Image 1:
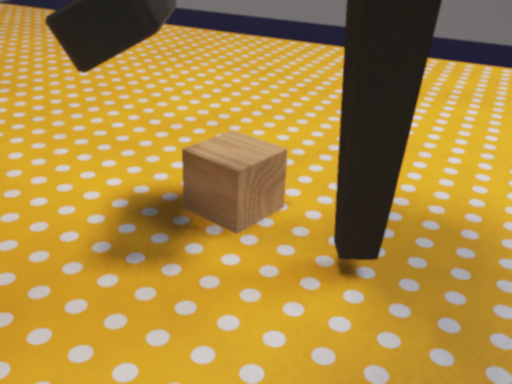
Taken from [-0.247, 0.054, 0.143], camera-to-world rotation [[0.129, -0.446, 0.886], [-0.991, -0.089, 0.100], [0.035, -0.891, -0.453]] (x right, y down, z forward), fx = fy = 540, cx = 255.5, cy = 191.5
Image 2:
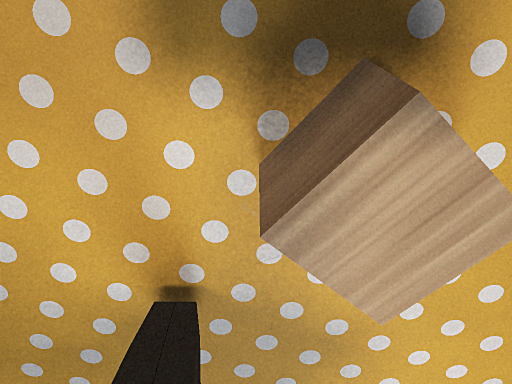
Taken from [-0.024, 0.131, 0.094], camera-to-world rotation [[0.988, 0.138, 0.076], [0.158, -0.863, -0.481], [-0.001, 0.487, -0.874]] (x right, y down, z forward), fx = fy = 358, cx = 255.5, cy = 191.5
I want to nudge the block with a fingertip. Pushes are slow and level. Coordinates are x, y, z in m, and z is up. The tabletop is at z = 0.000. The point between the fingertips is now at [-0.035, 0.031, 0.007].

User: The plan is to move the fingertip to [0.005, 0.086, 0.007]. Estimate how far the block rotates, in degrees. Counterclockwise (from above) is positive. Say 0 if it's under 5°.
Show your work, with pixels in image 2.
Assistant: The push goes from [179, 316] to [332, 194].
In image 2, it goes mostly right.
The center of mass is at [372, 188]. Projected to the push's height, it's at [361, 170].
The push's line passes through the center of mass.
Pushing right, through the center of mass, slides it with almost no turn.
Answer: 0
